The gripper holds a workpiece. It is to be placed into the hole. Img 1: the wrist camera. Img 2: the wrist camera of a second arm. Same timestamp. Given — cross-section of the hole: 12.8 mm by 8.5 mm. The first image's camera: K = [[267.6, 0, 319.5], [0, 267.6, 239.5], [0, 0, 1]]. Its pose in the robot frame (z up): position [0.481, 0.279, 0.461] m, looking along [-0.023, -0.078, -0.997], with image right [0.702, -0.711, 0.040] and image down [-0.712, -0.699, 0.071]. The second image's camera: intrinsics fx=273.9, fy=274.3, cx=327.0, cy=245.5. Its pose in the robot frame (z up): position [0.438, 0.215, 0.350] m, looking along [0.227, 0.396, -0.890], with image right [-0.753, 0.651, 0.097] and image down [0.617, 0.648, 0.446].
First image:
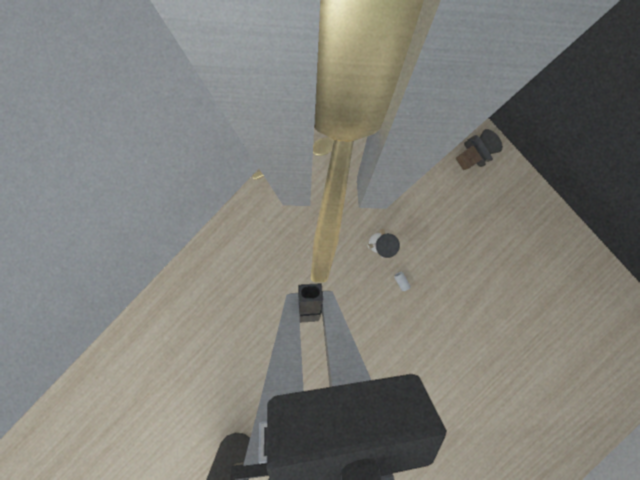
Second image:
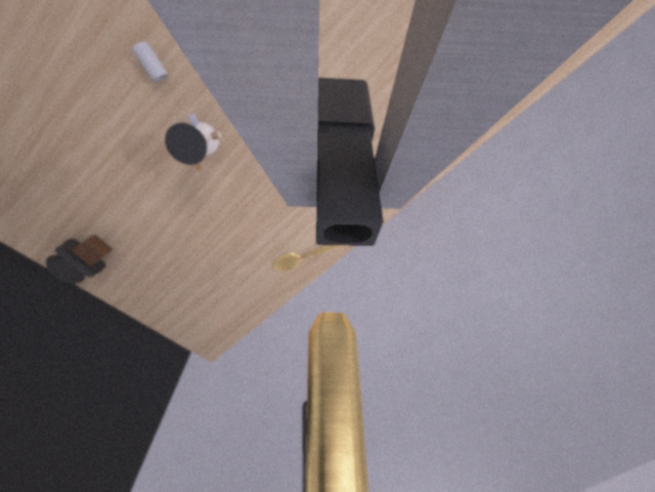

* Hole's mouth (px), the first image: (310, 292)
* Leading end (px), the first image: (319, 279)
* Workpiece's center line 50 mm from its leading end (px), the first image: (325, 244)
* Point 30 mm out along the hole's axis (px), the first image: (312, 276)
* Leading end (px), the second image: (331, 315)
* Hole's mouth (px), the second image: (347, 234)
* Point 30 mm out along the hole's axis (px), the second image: (355, 357)
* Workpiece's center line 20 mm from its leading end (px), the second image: (335, 422)
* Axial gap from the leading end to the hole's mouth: 21.0 mm
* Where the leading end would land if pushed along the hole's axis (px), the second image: (330, 236)
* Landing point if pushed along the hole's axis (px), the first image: (317, 290)
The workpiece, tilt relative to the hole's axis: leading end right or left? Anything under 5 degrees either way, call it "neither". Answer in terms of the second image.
neither
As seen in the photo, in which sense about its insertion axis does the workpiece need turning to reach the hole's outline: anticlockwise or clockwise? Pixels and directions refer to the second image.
anticlockwise
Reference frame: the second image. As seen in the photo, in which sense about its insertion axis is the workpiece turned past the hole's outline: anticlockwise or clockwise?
clockwise
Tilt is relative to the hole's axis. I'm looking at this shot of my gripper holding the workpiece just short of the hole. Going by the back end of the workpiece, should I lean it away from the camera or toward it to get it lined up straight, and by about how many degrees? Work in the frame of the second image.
Away from the camera, 2°
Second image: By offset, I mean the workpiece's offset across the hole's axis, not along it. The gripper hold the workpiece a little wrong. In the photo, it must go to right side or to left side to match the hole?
Right side
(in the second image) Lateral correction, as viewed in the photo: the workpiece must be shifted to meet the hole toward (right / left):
Right
